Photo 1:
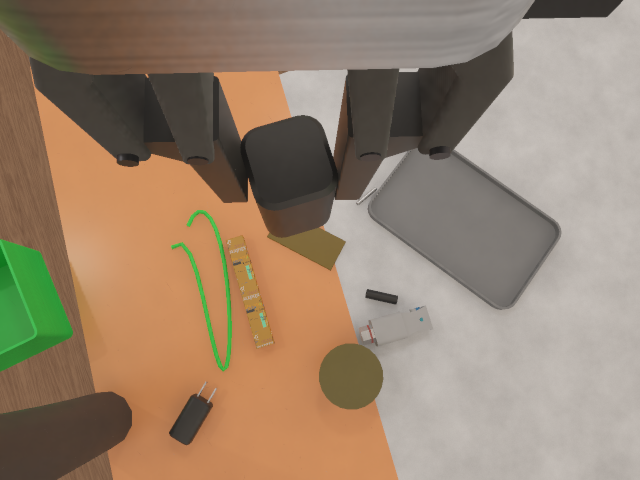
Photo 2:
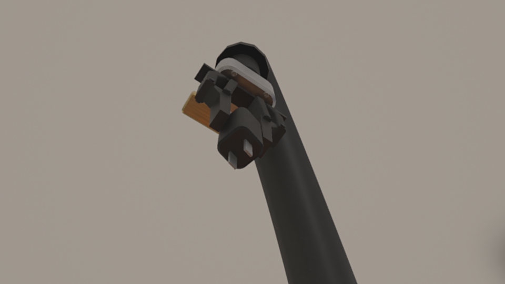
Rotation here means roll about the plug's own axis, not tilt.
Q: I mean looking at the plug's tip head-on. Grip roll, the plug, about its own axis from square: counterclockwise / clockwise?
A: Clockwise

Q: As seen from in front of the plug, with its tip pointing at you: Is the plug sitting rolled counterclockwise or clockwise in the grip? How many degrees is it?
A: 15.5° clockwise

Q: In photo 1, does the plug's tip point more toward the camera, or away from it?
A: Away
